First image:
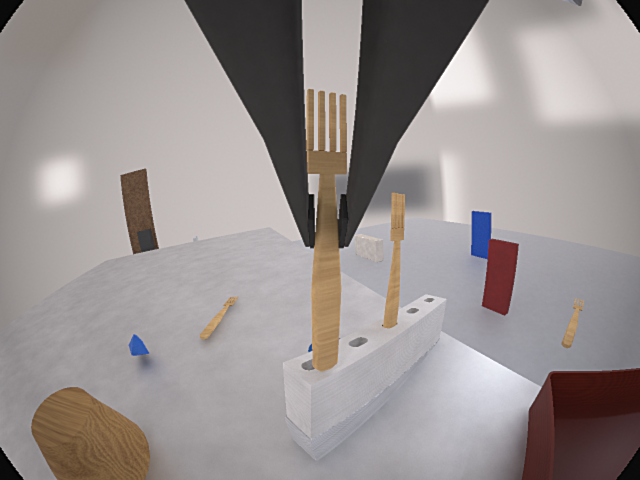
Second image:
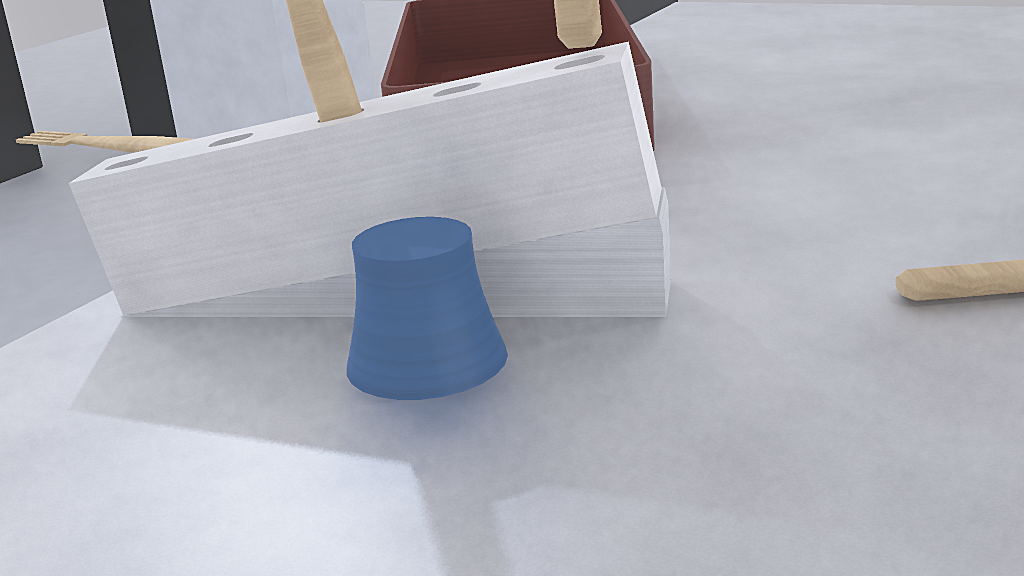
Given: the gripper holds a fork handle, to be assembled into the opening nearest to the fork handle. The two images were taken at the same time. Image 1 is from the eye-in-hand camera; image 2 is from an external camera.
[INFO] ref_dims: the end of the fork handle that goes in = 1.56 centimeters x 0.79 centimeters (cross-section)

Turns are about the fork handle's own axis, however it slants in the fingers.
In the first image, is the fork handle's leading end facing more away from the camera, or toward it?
away
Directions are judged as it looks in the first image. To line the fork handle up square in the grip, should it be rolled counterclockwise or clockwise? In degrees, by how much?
clockwise, 25°
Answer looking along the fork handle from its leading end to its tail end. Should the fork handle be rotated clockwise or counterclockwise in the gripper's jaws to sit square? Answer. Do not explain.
counterclockwise
